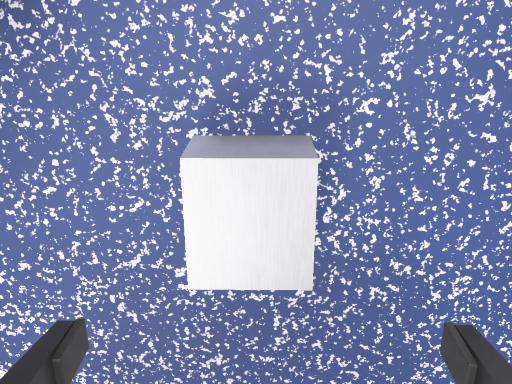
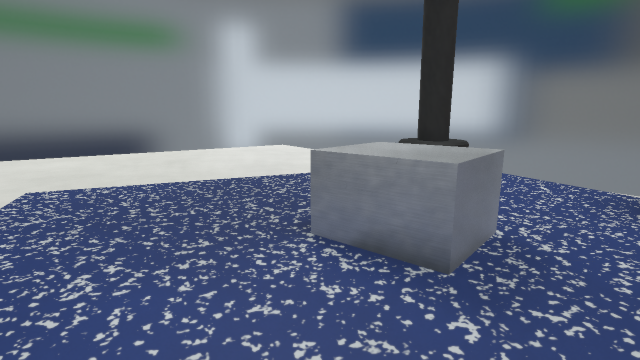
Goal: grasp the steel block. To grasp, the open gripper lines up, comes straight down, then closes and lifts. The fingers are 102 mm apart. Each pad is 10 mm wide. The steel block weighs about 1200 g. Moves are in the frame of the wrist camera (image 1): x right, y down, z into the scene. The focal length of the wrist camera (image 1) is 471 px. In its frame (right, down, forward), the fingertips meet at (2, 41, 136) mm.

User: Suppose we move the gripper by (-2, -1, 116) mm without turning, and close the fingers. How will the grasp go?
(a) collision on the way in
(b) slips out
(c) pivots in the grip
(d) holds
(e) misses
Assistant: b
